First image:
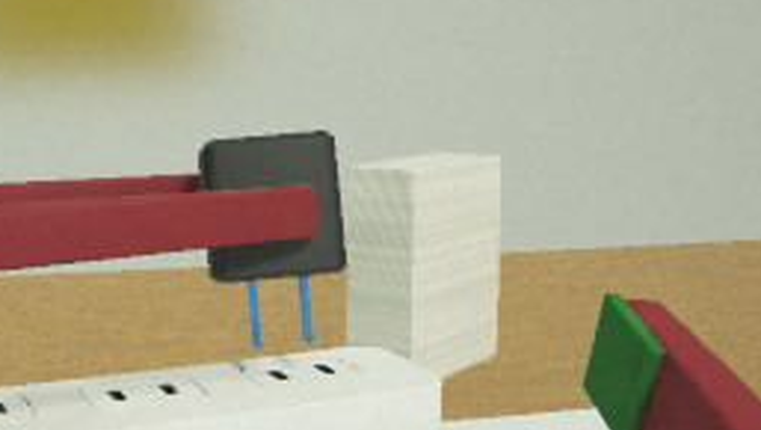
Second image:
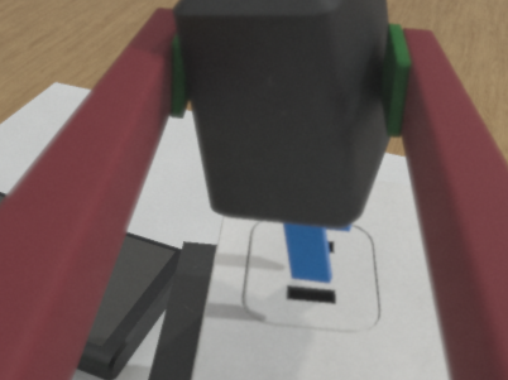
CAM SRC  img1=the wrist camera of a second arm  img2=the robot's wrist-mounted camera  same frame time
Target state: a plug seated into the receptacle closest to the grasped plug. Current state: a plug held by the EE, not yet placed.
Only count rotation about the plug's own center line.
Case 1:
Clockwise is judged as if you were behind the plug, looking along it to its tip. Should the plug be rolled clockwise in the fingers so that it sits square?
no

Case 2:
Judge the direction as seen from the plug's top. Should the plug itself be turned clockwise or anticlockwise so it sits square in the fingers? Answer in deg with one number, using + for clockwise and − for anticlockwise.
-16

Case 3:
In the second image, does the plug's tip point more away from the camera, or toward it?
away

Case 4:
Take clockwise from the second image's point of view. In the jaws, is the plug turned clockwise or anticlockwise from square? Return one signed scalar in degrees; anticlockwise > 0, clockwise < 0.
-16
